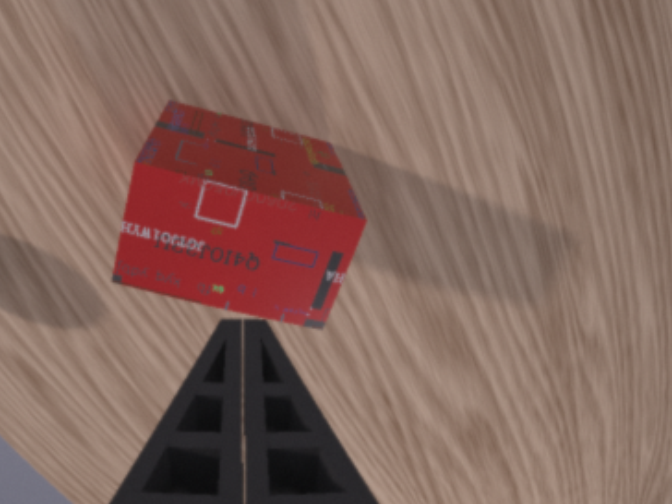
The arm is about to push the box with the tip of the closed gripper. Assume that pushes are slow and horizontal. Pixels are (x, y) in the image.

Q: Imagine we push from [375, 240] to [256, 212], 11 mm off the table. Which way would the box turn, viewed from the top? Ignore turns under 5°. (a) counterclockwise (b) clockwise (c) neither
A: b
